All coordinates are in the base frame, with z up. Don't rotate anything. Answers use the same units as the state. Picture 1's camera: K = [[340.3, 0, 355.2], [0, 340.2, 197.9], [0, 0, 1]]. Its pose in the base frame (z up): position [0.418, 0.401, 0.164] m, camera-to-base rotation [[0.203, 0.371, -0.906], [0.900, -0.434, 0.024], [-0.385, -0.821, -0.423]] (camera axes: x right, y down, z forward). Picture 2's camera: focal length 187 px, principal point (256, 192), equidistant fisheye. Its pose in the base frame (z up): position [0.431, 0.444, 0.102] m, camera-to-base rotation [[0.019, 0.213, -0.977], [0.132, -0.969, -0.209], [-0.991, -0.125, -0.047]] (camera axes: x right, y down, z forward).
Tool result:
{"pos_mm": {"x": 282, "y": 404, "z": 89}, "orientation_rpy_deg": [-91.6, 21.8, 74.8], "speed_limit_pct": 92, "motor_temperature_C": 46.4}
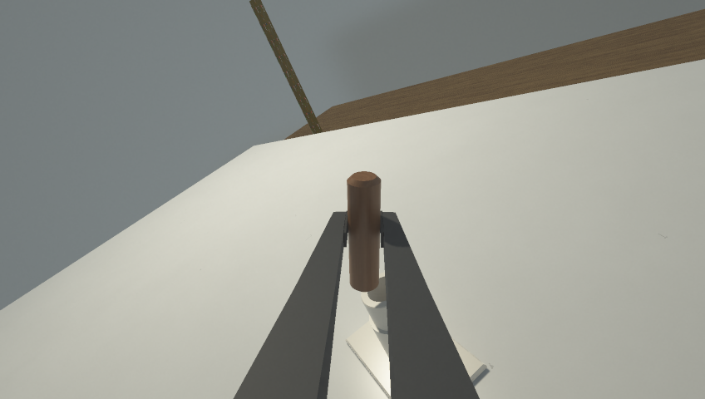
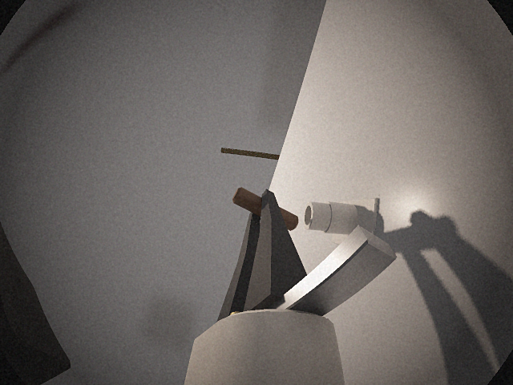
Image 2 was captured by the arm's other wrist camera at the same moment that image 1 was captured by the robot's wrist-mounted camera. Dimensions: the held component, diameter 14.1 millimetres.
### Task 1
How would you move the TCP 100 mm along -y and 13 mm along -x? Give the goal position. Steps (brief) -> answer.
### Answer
Now at {"x": 282, "y": 404, "z": 89}
Move by {"x": -13, "y": -100, "z": 0}
x: 282 - 13 = 269
y: 404 - 100 = 304
z: 89 + 0 = 89
=> {"x": 269, "y": 304, "z": 89}

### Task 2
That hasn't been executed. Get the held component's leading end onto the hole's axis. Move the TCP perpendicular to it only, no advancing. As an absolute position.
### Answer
{"x": 277, "y": 411, "z": 89}
